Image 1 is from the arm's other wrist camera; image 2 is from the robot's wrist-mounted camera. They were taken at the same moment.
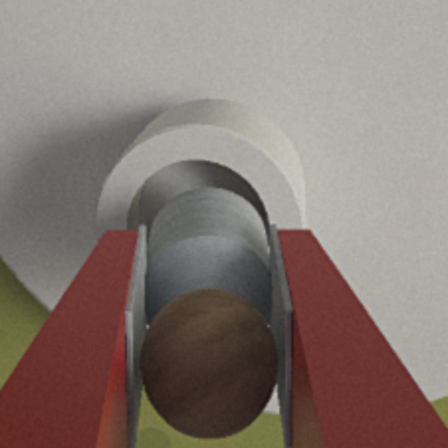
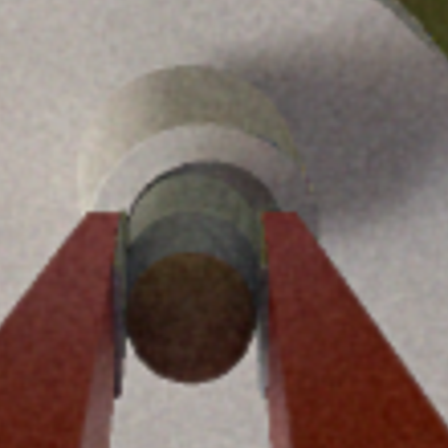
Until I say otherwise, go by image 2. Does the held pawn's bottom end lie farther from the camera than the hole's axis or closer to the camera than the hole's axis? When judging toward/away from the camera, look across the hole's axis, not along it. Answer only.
closer
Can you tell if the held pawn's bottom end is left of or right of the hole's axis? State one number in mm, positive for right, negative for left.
-1
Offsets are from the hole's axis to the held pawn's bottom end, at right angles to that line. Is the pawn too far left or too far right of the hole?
left
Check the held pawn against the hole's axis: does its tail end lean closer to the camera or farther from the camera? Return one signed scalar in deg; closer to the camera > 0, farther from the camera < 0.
+8.0
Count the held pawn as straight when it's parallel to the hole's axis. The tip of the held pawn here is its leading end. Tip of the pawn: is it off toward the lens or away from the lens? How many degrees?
Away from the lens, 8.0°
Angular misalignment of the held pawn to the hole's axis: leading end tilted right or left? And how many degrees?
4.9 degrees right
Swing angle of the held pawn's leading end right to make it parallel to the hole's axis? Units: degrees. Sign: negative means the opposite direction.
-4.9
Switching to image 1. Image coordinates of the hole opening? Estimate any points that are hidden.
[197, 231]
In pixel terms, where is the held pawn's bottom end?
[207, 241]
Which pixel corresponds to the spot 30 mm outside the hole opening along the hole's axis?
[154, 346]
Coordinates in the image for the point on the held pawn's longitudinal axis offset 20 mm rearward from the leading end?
[208, 335]
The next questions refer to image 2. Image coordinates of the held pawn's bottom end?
[192, 233]
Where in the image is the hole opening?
[203, 234]
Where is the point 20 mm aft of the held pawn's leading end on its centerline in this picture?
[190, 301]
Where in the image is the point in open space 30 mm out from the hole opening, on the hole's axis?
[240, 373]
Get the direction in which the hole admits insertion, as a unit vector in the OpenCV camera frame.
[-0.12, -0.35, 0.93]
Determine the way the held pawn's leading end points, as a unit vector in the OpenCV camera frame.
[0.00, -0.25, 0.97]
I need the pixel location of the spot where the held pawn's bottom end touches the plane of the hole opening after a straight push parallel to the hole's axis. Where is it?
[191, 228]
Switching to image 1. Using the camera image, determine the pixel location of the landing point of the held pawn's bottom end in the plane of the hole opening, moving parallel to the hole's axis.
[208, 237]
